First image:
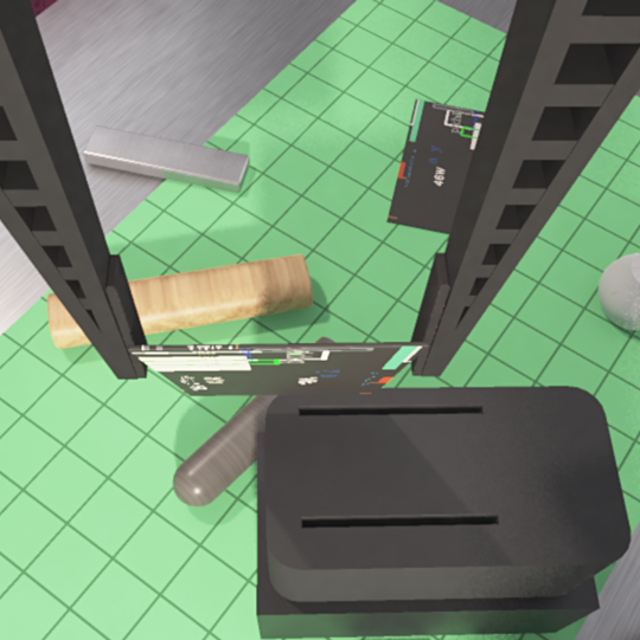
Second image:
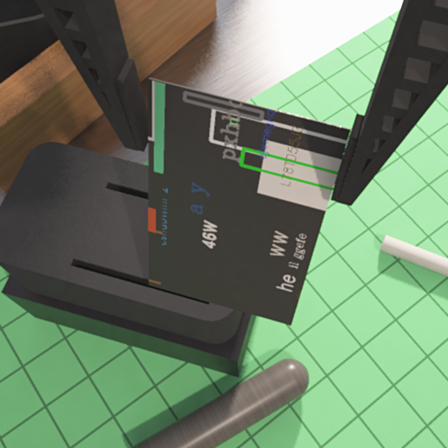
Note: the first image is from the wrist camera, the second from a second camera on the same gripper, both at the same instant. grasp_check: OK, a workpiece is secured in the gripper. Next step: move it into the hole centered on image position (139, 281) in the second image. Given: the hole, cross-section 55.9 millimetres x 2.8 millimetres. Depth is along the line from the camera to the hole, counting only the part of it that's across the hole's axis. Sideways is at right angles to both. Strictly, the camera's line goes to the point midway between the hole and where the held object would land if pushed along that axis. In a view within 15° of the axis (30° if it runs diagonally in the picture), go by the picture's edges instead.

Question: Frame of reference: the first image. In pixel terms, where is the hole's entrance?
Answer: [391, 409]
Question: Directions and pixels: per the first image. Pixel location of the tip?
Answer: [282, 393]
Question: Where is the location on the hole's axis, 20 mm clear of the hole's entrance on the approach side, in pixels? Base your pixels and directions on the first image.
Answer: [400, 378]
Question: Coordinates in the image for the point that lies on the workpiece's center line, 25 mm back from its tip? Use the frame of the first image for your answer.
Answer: [282, 384]
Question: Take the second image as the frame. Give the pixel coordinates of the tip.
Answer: [219, 304]
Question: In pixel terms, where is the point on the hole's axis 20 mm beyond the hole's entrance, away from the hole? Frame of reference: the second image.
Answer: [130, 263]
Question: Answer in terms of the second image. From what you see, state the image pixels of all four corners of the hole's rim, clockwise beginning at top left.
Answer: [73, 258], [210, 297], [208, 304], [70, 265]
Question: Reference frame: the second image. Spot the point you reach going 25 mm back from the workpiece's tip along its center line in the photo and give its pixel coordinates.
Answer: [225, 259]
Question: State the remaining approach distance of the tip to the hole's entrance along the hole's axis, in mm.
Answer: 7 mm
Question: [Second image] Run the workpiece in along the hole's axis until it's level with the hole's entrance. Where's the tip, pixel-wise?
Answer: [220, 309]
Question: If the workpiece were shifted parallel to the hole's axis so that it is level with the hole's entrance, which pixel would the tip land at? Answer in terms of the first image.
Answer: [282, 404]
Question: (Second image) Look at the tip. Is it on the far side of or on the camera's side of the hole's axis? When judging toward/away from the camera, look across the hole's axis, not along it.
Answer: camera's side
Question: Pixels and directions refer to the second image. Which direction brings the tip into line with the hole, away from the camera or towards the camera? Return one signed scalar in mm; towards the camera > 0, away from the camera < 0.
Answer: -22
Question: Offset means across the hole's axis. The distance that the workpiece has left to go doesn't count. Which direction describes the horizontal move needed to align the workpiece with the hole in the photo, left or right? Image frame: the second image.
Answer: Left
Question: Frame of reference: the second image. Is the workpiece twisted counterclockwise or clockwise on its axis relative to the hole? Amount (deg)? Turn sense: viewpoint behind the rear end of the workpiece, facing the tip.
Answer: 0°
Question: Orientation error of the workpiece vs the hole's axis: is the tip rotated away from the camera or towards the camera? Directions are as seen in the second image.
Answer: towards
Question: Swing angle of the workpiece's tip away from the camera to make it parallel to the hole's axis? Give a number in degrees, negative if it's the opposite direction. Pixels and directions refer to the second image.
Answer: 17
